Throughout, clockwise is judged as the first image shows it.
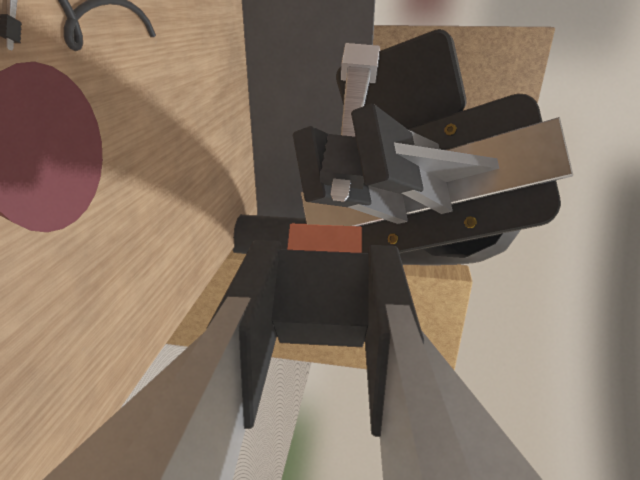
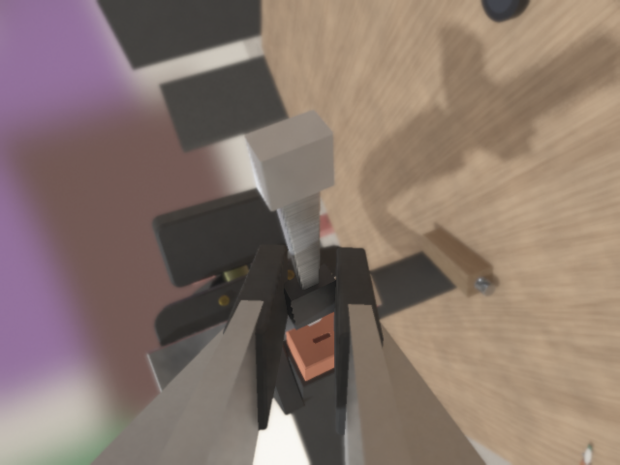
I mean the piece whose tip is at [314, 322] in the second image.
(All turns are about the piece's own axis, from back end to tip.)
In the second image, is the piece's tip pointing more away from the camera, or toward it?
away
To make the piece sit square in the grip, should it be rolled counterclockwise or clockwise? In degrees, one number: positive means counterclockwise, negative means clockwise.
29
